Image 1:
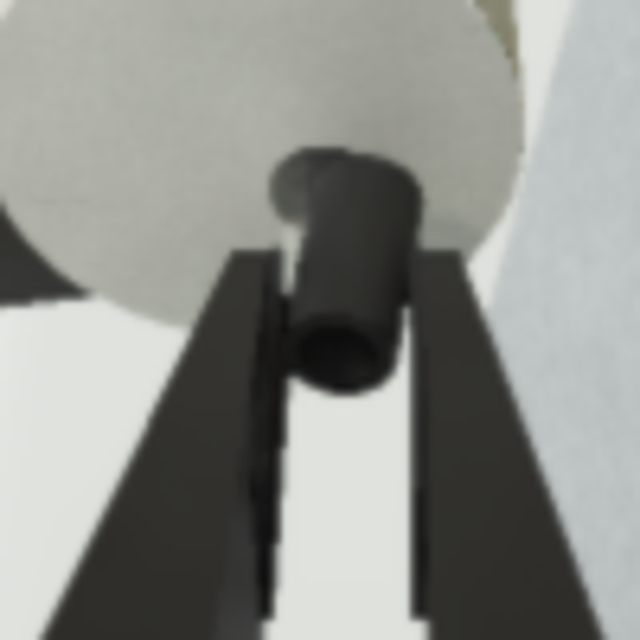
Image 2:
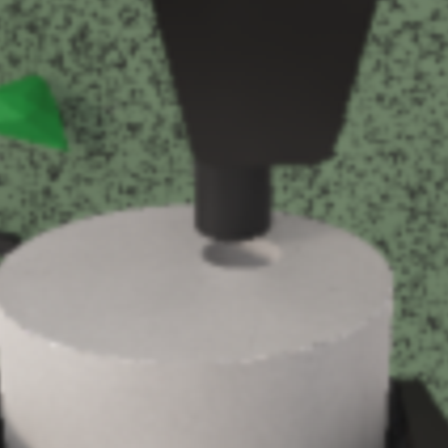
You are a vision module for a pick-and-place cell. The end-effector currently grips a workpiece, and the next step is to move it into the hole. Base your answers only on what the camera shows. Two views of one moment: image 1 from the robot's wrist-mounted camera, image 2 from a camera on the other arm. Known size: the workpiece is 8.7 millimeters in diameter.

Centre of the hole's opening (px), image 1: (324, 191)
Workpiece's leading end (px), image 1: (368, 198)
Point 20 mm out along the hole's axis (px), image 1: (315, 369)
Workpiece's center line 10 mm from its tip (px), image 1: (351, 284)
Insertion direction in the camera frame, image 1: [0.01, -0.60, 0.80]
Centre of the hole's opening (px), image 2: (240, 253)
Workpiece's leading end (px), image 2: (232, 224)
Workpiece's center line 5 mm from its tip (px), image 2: (232, 183)
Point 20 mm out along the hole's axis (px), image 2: (241, 74)
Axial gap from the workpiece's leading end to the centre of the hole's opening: 2.1 mm
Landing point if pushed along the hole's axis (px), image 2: (232, 241)
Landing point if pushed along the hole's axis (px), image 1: (369, 182)
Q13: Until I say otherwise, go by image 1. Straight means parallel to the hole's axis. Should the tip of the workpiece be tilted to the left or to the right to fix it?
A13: The tip should be tilted to the left.
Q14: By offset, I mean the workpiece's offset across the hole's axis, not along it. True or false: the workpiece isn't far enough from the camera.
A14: True
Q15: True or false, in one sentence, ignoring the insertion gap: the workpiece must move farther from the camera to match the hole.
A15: True, it must move farther from the camera.
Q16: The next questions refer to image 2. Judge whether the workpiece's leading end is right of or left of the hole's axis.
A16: Left
